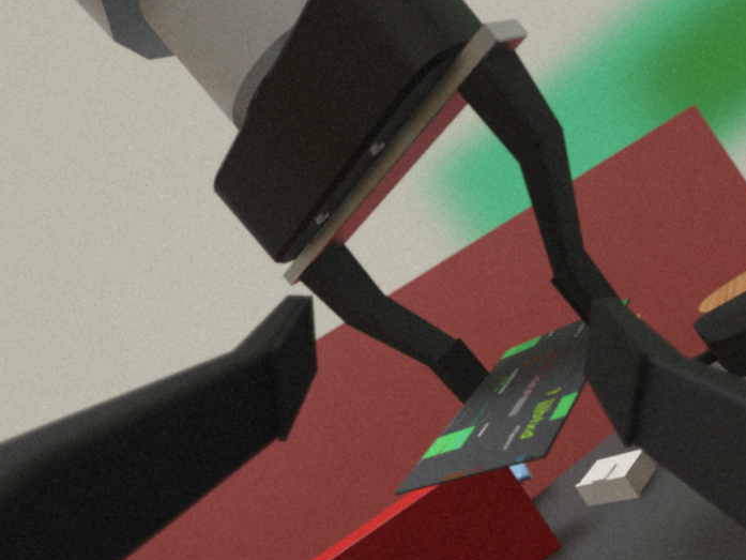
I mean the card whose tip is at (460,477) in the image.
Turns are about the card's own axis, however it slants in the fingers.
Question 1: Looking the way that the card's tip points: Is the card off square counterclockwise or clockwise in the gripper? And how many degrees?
Counterclockwise, 8°
